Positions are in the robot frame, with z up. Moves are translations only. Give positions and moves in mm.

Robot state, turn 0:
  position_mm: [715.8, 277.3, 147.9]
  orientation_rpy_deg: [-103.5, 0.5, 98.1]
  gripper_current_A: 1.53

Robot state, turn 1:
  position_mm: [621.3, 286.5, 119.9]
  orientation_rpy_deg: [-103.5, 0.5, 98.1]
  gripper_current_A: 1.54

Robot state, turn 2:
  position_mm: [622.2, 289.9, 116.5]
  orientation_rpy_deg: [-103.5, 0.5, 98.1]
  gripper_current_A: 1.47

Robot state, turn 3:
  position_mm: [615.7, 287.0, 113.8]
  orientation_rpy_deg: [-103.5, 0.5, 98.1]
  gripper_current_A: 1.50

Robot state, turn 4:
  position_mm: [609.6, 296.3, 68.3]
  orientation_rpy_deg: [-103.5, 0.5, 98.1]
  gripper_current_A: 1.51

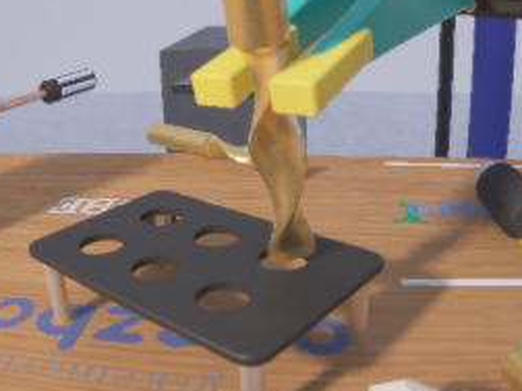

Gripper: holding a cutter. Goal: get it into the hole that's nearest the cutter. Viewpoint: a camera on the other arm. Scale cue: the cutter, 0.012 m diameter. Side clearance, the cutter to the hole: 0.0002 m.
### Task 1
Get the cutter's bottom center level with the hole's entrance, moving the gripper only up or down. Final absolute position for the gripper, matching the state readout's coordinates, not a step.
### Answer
[609.6, 296.3, 66.2]
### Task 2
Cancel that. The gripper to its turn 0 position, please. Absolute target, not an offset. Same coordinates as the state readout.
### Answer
[715.8, 277.3, 147.9]
